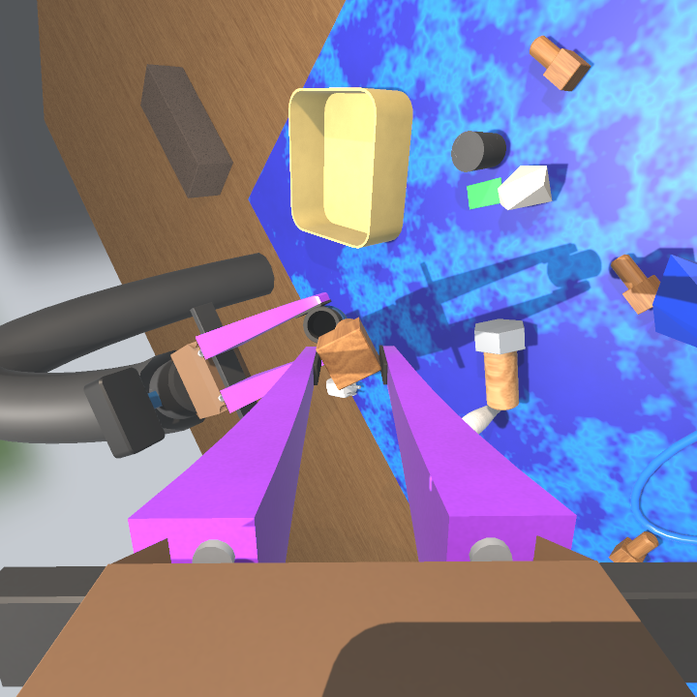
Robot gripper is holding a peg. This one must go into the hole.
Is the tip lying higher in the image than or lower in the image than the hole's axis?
Lower
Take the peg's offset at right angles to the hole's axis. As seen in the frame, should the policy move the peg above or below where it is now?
Above
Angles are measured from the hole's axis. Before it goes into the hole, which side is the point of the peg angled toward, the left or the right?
It's angled toward the left.
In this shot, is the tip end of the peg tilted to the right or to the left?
It's tilted to the left.
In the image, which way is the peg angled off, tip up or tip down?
Tip up
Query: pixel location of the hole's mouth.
x=321, y=325
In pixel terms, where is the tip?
x=349, y=331
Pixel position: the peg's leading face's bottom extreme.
x=349, y=341
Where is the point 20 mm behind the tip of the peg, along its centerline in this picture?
x=349, y=343
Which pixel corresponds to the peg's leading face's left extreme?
x=338, y=332
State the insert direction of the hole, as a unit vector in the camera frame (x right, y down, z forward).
[0.09, -0.04, 1.00]
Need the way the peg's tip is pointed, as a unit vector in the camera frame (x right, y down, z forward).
[0.00, -0.29, 0.96]
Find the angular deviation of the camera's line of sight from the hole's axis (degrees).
8
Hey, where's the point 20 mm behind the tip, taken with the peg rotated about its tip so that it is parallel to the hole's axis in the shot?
x=345, y=332
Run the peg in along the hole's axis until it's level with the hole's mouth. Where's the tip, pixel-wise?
x=349, y=331
